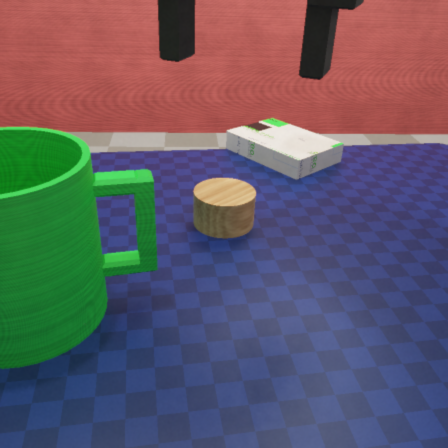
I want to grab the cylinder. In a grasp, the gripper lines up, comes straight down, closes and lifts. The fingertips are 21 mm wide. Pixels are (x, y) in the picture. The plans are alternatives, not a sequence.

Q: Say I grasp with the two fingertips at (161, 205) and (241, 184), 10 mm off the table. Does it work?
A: No

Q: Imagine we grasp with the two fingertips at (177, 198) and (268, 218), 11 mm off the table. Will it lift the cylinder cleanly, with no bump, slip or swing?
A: Yes.

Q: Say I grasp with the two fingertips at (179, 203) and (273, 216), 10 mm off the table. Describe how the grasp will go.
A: It's held firmly, and lifts cleanly.
